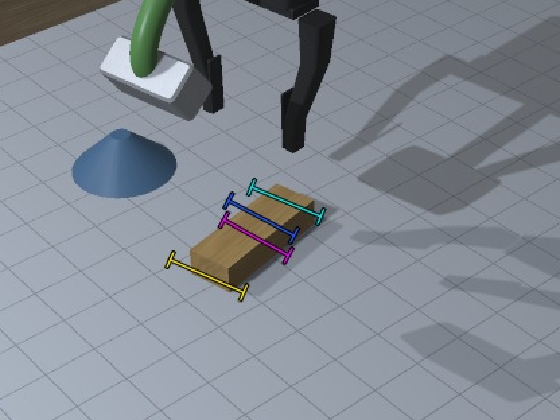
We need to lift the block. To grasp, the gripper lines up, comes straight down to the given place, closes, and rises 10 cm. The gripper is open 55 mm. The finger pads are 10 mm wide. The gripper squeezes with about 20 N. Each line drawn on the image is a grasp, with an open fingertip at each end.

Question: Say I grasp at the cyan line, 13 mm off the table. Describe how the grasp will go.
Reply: It's held firmly, and lifts cleanly.
